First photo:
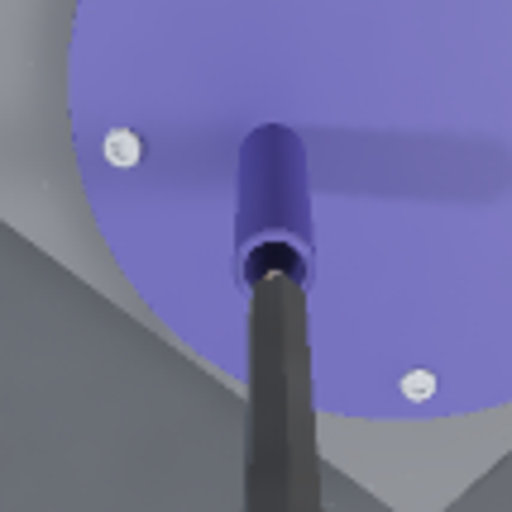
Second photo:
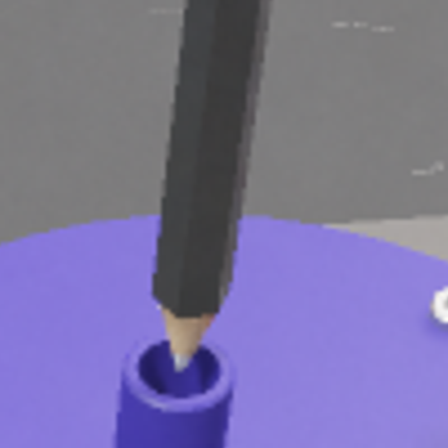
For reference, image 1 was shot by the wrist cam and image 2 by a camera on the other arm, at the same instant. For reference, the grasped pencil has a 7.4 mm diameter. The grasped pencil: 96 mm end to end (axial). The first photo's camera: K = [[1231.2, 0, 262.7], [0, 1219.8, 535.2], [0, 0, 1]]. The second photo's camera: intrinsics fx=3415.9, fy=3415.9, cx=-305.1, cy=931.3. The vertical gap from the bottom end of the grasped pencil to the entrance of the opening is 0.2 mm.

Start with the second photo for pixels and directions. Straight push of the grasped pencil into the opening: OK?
Yes. It's lined up and straight, so slide it straight in.
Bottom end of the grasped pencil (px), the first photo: (275, 271)
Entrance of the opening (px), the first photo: (274, 270)
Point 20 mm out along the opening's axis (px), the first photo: (275, 337)
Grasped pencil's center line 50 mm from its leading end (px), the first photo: (280, 476)
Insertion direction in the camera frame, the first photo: [0.00, -0.56, 0.83]
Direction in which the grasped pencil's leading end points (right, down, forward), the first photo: [0.00, -0.56, 0.83]
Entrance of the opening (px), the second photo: (179, 368)
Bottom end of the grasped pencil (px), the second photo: (181, 366)
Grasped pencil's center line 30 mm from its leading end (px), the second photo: (213, 116)
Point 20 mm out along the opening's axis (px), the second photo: (199, 205)
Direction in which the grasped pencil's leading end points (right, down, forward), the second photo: [0.02, 0.60, 0.80]
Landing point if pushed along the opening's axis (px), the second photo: (180, 368)
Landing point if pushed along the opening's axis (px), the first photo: (275, 271)
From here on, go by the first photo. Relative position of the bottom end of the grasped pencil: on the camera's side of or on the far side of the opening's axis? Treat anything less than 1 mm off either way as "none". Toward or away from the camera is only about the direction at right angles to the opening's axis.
none
